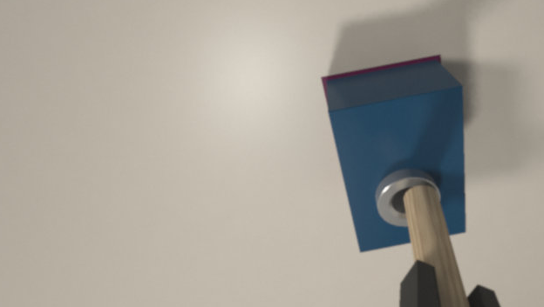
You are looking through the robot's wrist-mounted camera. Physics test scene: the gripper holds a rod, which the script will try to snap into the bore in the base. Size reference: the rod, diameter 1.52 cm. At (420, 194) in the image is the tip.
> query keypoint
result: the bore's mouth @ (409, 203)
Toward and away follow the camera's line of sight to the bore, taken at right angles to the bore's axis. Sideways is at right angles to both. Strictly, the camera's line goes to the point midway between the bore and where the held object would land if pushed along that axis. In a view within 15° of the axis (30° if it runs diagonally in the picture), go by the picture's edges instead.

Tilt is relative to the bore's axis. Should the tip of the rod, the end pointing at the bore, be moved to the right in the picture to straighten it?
No
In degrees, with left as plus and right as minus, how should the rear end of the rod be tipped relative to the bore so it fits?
-7.1°
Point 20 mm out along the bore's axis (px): (421, 237)
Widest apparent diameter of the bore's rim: 34 px
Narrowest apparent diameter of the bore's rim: 26 px
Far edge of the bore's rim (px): (413, 215)
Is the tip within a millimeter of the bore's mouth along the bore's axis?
Yes
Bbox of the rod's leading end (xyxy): [407, 185, 432, 202]
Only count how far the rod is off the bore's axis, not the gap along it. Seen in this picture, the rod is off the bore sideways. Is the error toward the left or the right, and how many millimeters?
Toward the right, 6.1 mm
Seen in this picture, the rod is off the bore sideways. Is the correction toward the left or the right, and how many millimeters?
Toward the left, 6.1 mm
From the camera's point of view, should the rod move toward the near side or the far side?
Toward the far side.
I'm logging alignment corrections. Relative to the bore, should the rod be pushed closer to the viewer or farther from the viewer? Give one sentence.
It should be pushed farther from the viewer.
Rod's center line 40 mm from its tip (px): (439, 281)
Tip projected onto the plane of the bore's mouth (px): (419, 192)
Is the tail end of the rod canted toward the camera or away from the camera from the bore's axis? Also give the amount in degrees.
Away, 4.3°
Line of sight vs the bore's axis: 45.0°
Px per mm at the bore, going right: 2.2
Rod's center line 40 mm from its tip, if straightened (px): (451, 272)
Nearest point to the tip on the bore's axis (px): (409, 204)
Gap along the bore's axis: 1.0 mm
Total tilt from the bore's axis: 8.3°
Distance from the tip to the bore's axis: 7.4 mm
